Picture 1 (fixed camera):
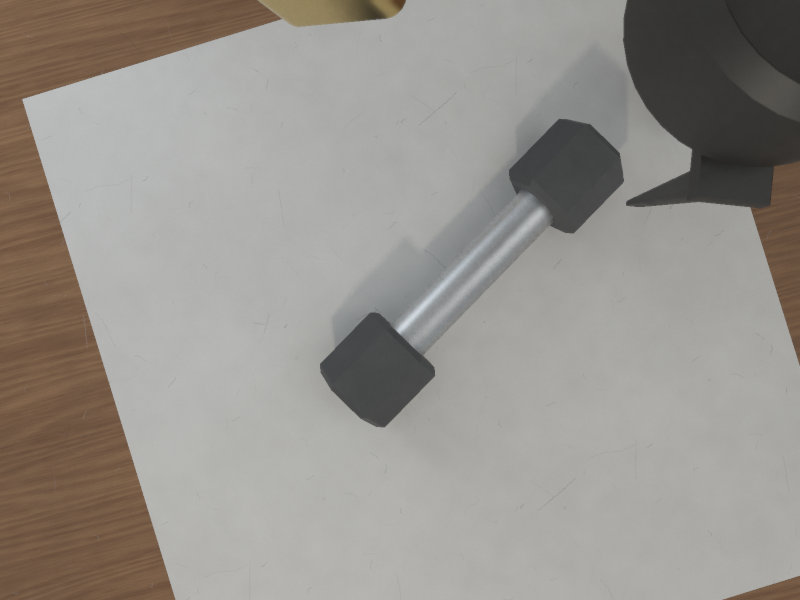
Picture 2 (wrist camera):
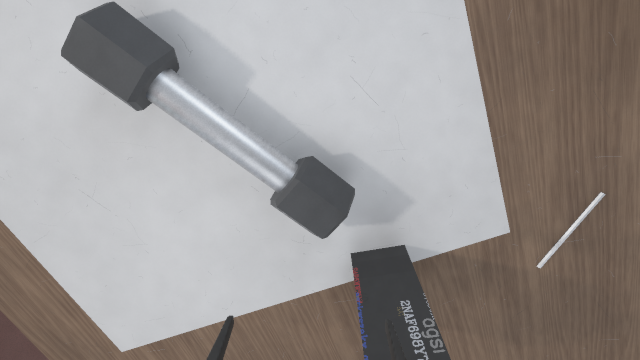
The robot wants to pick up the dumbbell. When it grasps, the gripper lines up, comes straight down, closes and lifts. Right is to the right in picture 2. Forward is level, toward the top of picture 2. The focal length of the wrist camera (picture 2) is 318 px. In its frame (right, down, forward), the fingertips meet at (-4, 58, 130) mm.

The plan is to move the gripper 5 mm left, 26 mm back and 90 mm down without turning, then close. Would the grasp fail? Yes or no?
Yes

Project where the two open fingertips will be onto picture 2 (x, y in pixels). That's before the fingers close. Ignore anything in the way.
(264, 245) and (352, 247)

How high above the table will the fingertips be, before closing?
39 mm
